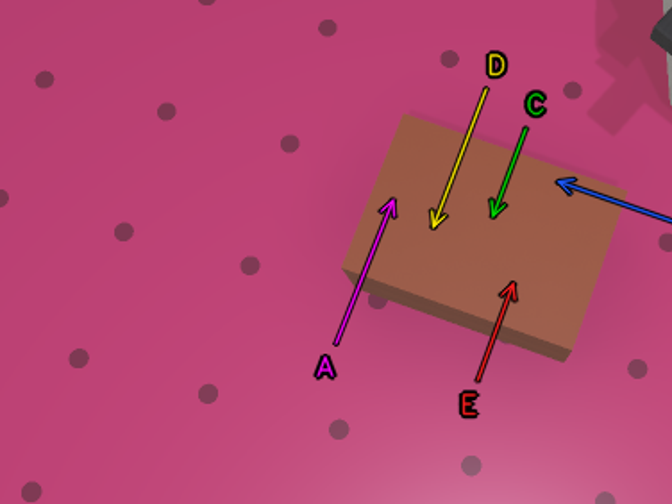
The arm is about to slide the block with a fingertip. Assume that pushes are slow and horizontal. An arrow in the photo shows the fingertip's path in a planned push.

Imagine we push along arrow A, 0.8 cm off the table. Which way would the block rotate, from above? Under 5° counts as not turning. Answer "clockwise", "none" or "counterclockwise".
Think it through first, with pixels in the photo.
The push goes from (335, 343) to (392, 200).
In the photo, it goes mostly up.
The center of mass is at (485, 241). Projected to the push's height, it's at (486, 247).
The push's line passes left of the center of mass.
Pushing up, left of the center of mass, turns it clockwise.
Answer: clockwise
